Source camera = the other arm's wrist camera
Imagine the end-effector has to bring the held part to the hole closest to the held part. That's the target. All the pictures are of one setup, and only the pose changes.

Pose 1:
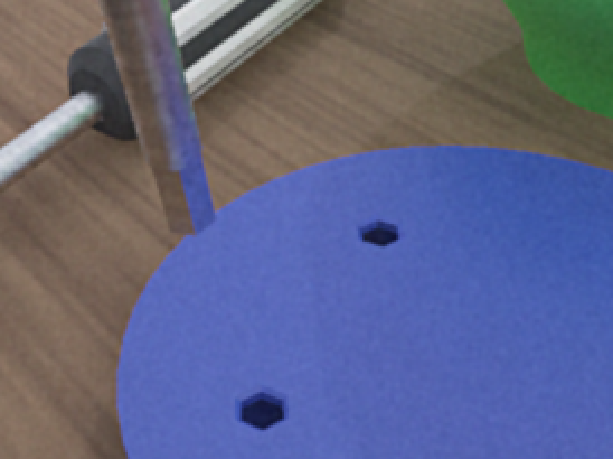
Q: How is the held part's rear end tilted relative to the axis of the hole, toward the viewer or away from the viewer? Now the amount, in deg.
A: Toward, 7°
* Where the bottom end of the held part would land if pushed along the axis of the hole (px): (212, 387)

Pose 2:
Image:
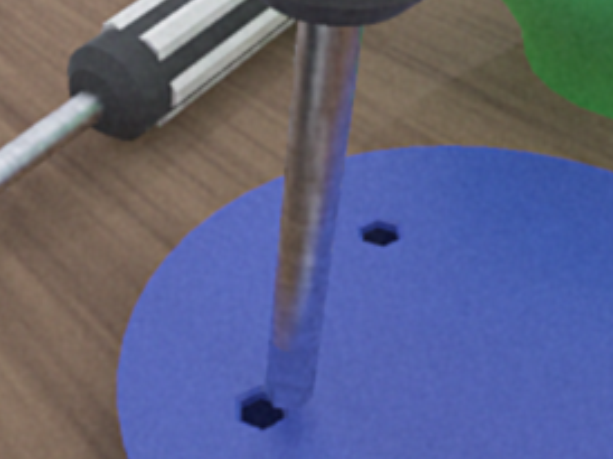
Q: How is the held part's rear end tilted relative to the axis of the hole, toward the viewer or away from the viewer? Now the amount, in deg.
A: Away, 3°
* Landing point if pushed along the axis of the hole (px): (288, 408)

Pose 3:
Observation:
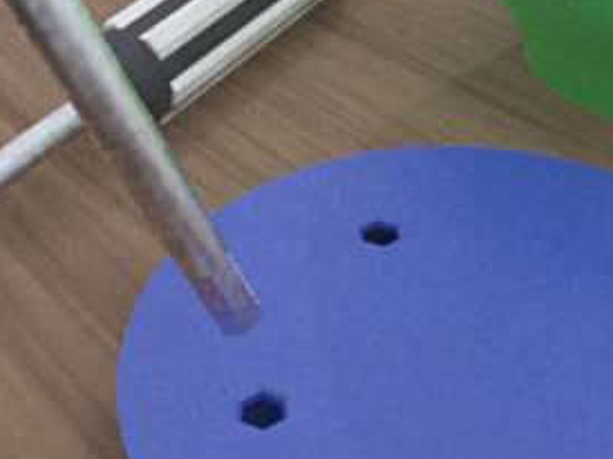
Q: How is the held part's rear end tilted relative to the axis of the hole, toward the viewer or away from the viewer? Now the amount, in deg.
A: Away, 2°
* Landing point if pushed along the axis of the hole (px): (249, 405)

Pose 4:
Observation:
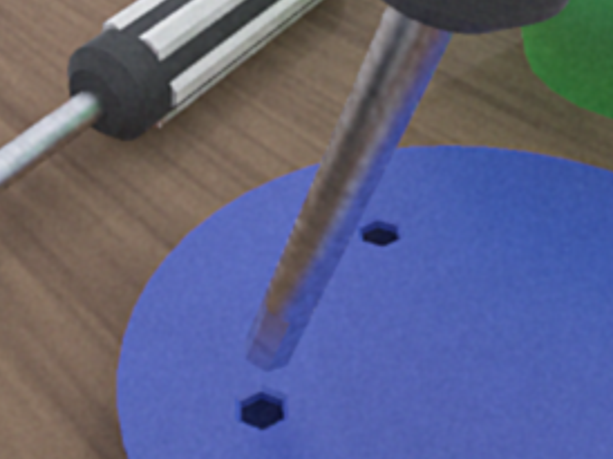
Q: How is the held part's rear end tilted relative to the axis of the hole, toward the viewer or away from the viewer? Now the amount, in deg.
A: Toward, 7°
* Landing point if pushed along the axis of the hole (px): (268, 399)

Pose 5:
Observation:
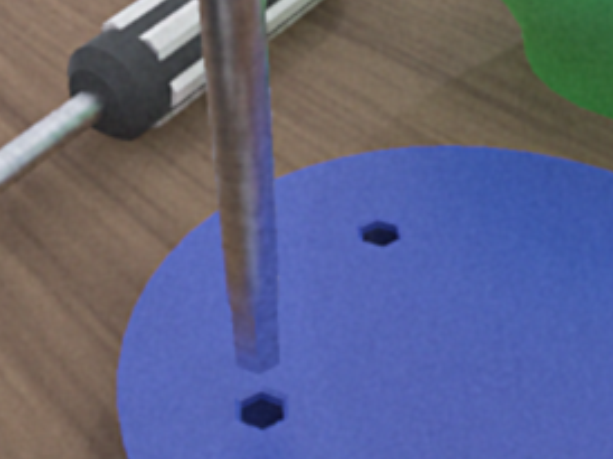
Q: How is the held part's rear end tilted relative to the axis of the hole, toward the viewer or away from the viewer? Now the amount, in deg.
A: 0°
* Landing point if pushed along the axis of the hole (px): (261, 407)

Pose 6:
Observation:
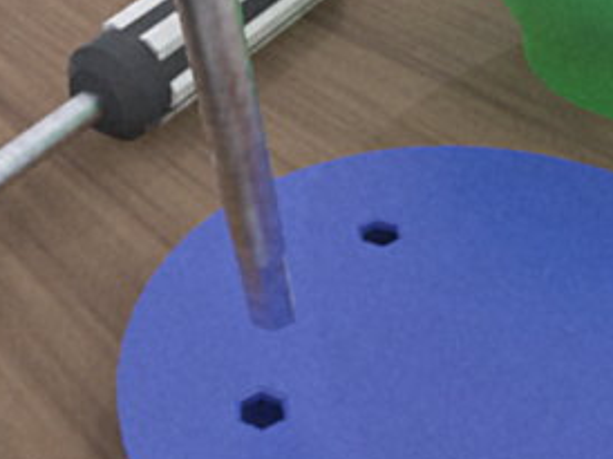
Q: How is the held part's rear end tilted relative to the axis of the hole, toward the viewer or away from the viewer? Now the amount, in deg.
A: Away, 4°
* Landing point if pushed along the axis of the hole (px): (278, 385)
